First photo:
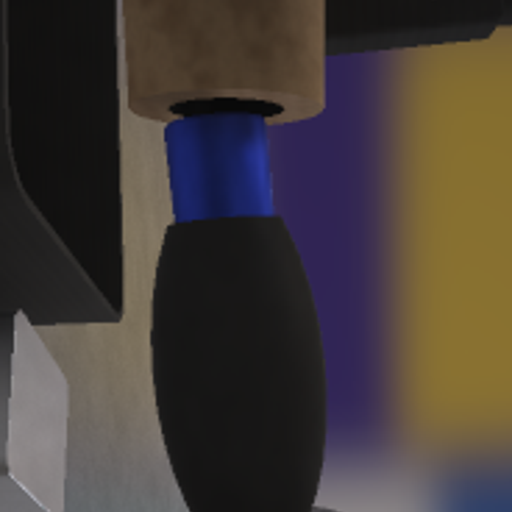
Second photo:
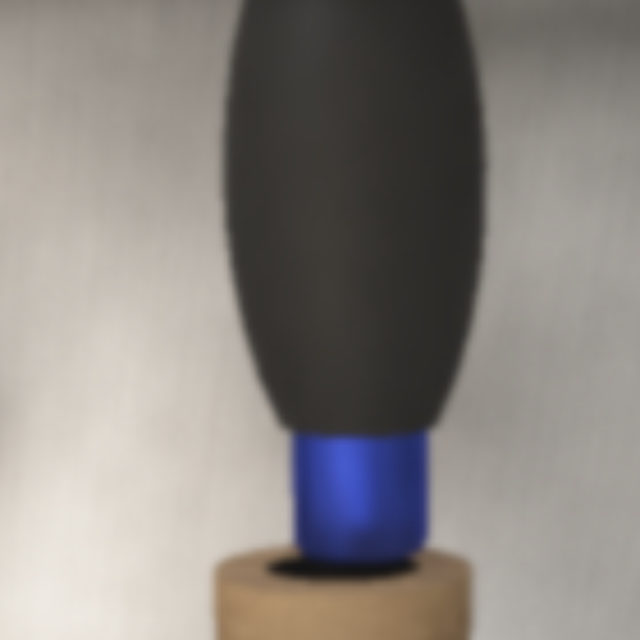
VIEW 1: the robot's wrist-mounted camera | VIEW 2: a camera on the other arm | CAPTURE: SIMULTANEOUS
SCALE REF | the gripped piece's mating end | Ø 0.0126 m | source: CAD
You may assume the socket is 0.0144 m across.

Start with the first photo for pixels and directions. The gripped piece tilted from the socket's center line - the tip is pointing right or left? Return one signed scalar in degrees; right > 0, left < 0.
-4
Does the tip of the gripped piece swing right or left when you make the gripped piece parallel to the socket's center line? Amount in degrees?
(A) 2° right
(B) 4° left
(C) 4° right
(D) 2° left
C
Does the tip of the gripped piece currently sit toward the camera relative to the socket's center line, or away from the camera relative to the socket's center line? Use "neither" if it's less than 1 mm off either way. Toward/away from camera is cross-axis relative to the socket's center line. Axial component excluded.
toward
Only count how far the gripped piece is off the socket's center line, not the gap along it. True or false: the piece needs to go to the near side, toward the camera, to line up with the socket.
False
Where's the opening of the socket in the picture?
(226, 109)
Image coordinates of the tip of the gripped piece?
(214, 122)
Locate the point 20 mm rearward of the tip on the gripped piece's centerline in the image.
(231, 293)
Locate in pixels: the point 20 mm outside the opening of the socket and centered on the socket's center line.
(231, 279)
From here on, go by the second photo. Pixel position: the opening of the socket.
(342, 566)
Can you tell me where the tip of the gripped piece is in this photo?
(360, 545)
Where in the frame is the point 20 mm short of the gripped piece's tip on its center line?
(357, 327)
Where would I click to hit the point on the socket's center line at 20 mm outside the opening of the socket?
(340, 345)
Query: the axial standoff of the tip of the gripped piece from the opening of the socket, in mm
2
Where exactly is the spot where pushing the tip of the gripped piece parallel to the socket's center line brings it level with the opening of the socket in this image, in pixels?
(361, 563)
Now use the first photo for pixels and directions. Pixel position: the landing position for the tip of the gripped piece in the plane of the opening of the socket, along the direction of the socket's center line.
(214, 107)
